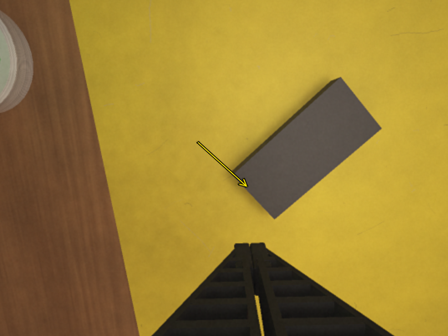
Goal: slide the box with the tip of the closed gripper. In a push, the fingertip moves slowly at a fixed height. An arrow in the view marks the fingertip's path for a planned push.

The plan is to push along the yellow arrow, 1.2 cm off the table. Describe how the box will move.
It slides, and turns counterclockwise by about 20° (seen from above).
